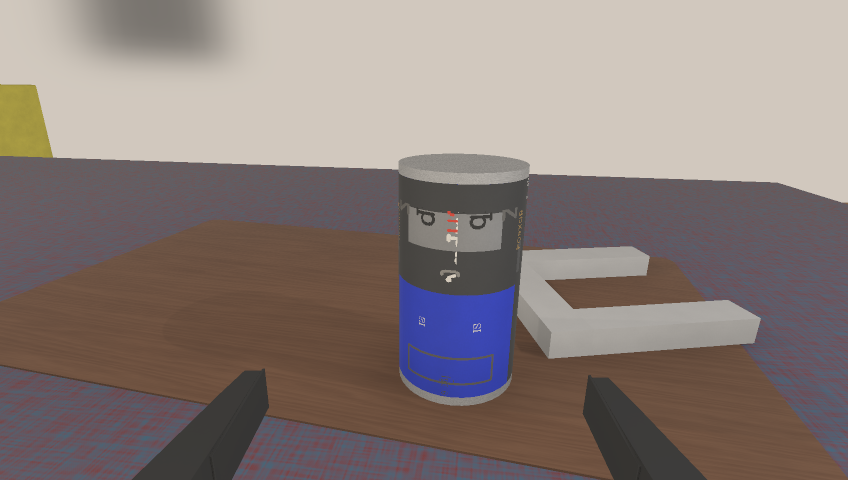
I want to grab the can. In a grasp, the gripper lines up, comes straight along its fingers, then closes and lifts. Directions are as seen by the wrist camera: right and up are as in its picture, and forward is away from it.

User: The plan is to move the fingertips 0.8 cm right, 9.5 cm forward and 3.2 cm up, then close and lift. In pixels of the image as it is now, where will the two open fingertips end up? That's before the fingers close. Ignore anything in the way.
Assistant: (343, 272) and (538, 275)

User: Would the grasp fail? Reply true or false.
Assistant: false
